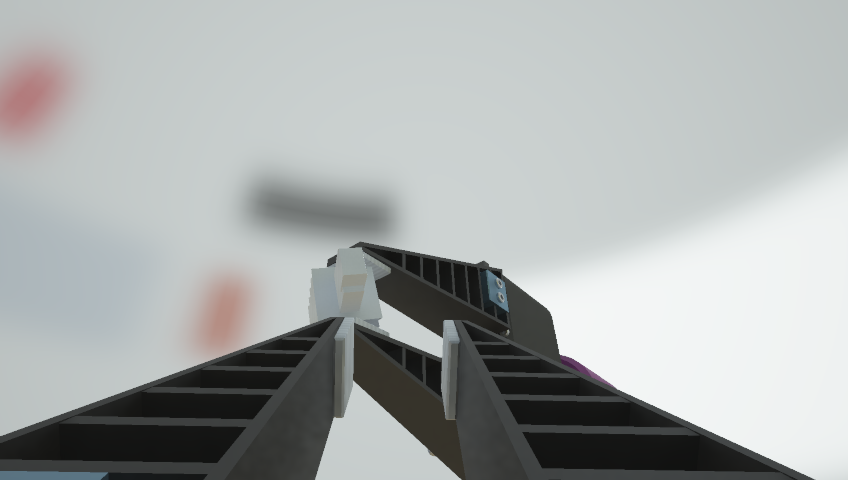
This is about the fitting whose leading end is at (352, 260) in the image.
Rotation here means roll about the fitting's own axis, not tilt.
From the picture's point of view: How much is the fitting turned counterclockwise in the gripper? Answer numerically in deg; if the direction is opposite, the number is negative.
12

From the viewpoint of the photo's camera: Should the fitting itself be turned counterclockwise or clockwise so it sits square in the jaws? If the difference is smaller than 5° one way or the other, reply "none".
clockwise

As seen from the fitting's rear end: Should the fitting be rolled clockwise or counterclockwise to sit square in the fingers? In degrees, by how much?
counterclockwise, 12°
